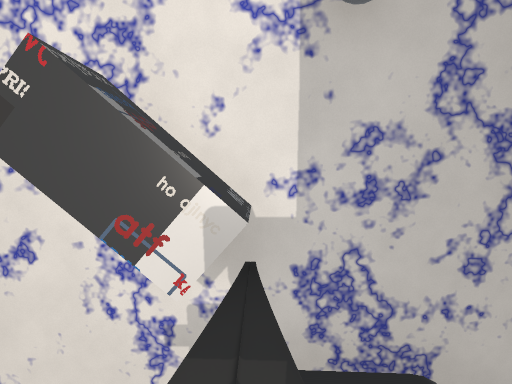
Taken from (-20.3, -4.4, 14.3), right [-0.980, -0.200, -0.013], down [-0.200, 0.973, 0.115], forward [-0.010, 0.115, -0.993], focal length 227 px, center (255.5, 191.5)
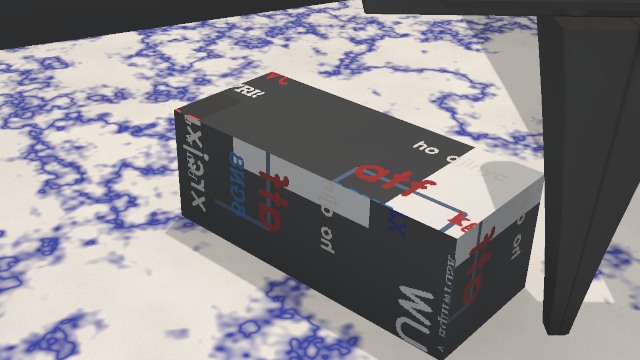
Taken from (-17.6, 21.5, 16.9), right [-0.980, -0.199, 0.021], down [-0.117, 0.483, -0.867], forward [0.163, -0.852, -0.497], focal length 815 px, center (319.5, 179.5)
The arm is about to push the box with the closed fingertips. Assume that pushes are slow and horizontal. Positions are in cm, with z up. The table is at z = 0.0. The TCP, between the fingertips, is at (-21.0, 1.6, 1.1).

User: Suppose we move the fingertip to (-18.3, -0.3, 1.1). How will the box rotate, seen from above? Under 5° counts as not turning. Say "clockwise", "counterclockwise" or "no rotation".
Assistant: no rotation

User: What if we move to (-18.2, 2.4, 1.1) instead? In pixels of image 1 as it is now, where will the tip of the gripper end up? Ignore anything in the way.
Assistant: (204, 267)

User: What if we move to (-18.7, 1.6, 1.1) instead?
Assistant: (213, 257)
